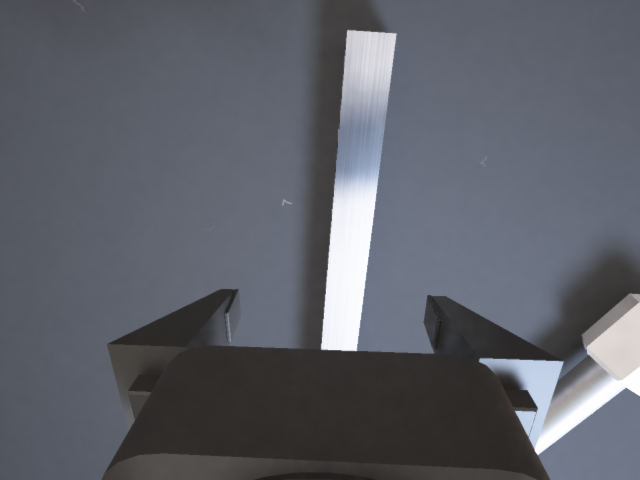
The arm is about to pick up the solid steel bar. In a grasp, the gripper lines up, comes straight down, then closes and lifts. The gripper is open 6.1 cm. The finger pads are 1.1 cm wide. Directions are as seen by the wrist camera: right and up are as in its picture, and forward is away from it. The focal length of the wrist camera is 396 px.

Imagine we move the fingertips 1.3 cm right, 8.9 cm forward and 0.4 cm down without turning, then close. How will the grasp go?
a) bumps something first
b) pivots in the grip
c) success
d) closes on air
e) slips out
d

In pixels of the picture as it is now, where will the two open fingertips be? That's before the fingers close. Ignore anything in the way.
[296, 283] and [406, 287]

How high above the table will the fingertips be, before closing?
2.3 cm

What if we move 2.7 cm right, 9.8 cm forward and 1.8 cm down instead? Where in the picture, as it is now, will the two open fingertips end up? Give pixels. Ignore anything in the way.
[321, 306] and [426, 309]

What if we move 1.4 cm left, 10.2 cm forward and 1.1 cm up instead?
[250, 256] and [354, 259]

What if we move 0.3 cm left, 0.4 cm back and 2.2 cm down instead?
[228, 372] and [419, 380]

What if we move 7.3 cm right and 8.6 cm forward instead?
[404, 277] and [517, 281]

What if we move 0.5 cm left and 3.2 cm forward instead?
[242, 290] and [390, 295]

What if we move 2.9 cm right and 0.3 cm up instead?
[326, 294] and [513, 300]

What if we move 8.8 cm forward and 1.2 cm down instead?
[272, 298] and [382, 301]
